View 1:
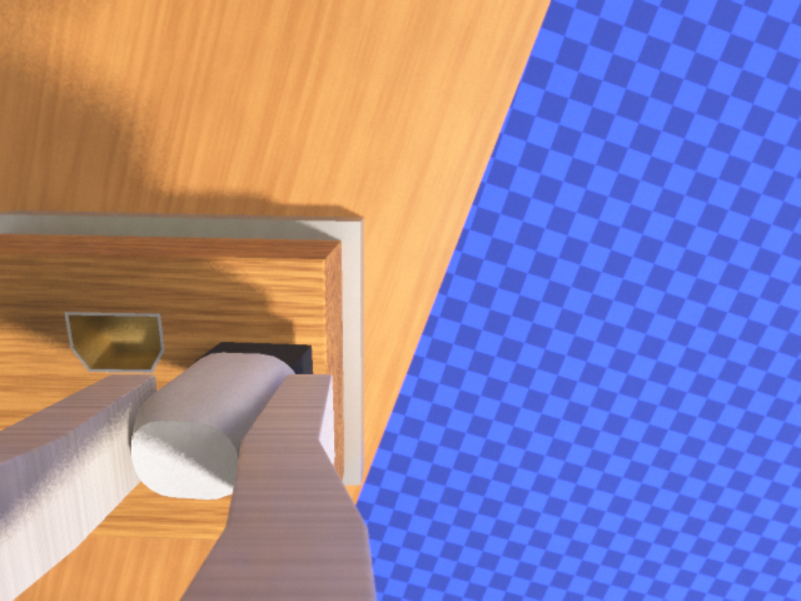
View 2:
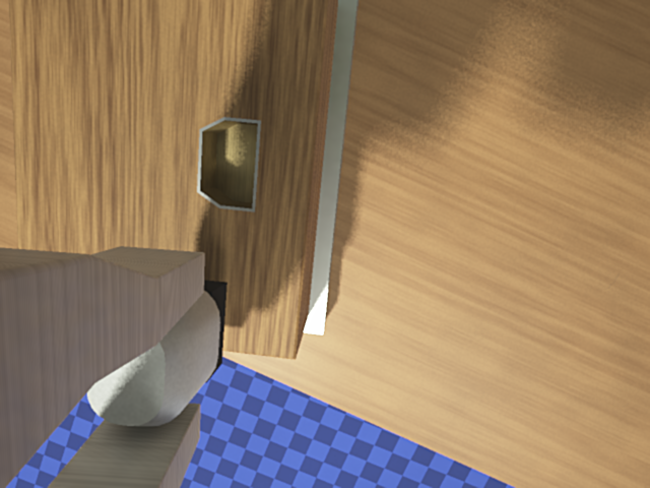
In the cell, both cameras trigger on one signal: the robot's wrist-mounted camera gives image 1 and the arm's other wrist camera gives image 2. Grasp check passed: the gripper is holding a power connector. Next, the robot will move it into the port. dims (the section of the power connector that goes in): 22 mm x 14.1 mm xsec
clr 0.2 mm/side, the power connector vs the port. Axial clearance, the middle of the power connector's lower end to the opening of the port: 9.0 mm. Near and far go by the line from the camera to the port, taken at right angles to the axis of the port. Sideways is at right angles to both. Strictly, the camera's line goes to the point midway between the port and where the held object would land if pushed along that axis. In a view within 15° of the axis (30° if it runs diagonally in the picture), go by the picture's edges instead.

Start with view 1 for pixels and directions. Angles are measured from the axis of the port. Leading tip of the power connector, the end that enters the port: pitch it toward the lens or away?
Away
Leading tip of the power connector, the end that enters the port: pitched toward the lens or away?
Toward the lens
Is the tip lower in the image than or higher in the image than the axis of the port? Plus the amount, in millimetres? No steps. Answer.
Lower, 29.2 mm
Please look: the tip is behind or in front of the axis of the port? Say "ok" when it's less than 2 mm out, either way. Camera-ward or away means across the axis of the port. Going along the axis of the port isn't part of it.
In front
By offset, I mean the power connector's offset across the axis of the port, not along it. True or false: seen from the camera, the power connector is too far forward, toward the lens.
True
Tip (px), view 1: [268, 370]
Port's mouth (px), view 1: [116, 343]
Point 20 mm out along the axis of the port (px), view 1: [64, 374]
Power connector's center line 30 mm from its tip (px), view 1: [208, 435]
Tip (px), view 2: [198, 320]
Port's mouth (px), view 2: [228, 164]
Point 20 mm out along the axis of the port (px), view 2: [202, 165]
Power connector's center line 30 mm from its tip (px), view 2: [146, 360]
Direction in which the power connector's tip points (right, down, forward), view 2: [0.06, -0.09, 0.99]
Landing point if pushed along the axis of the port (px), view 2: [209, 309]
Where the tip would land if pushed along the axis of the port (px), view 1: [277, 357]
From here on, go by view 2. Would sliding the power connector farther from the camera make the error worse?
Yes
